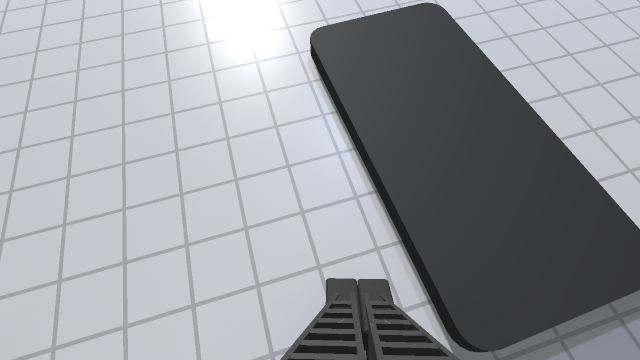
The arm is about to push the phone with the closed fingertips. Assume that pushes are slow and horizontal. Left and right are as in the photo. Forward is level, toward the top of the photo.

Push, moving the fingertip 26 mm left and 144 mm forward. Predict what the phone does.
It slides along with almost no turn.

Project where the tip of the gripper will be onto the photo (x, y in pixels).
[293, 16]
